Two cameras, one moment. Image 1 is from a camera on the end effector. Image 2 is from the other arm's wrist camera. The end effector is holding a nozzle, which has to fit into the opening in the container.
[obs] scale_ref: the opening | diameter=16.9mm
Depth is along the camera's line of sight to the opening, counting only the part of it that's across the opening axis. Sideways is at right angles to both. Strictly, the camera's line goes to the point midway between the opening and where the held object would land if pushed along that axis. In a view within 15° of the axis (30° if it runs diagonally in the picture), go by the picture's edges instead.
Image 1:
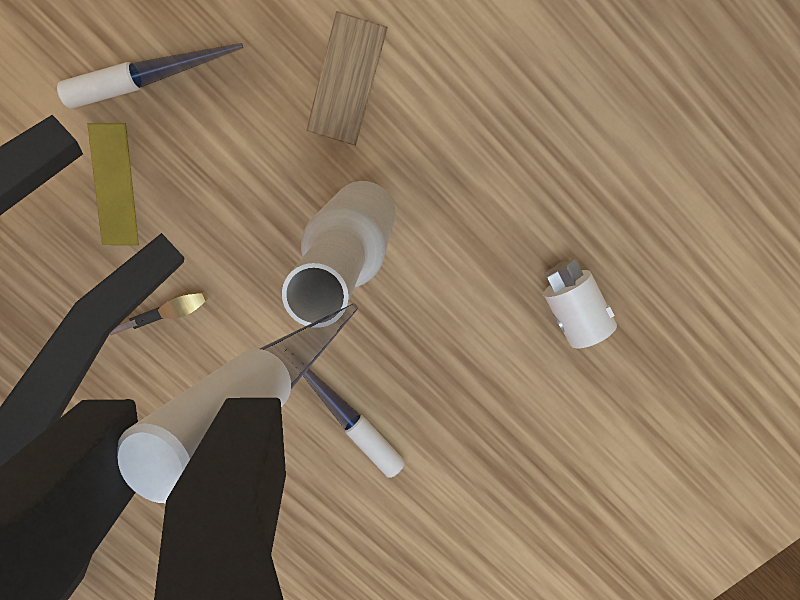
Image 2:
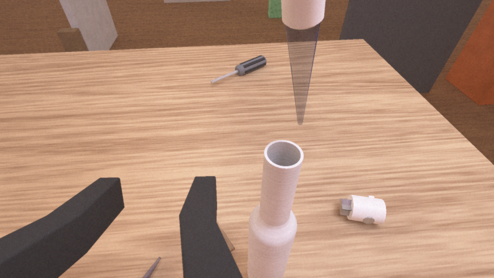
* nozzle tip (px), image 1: (353, 307)
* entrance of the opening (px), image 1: (315, 295)
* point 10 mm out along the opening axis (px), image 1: (309, 305)
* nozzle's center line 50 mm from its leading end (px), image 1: (272, 371)
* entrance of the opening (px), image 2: (283, 153)
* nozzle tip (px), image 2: (300, 123)
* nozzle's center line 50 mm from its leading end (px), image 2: (302, 31)
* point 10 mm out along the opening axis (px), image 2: (286, 138)
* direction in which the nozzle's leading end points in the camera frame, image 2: [0.17, 0.58, 0.80]
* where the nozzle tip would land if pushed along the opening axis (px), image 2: (296, 140)
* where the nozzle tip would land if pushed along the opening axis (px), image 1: (357, 296)

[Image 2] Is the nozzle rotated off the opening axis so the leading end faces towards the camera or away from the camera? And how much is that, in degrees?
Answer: away, 12°

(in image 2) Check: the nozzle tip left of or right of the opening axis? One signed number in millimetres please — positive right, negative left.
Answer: 5.3

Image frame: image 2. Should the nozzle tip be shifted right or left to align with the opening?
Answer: left

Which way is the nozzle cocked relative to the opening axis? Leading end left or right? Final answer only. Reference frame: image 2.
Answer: right

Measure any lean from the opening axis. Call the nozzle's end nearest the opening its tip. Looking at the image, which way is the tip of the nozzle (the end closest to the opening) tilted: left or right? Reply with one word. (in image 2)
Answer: right

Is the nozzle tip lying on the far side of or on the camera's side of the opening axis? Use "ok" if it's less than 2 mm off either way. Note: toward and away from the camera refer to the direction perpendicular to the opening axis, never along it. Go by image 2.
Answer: far side

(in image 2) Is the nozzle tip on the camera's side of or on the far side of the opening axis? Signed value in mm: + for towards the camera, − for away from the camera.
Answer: -11.3
